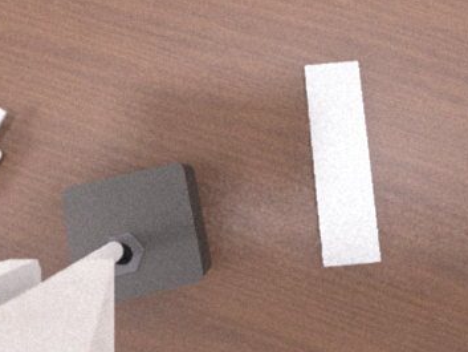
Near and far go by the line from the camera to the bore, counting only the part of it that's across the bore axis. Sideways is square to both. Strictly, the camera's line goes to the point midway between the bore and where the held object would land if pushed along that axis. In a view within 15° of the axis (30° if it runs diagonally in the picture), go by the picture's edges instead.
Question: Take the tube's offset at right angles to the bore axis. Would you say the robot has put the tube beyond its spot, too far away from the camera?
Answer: Yes

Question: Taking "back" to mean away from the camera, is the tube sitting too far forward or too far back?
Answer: too far back

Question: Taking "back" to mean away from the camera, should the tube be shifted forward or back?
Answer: forward

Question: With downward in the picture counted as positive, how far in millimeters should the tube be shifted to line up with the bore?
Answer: +2 mm

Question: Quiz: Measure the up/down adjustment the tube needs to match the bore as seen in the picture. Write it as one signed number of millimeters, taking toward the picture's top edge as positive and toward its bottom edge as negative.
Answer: -2 mm

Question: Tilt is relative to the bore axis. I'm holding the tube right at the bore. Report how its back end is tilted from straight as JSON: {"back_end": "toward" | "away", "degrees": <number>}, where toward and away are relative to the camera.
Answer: {"back_end": "toward", "degrees": 11}

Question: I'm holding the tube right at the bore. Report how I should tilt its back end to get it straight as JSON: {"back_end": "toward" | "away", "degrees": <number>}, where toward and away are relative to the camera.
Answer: {"back_end": "away", "degrees": 11}
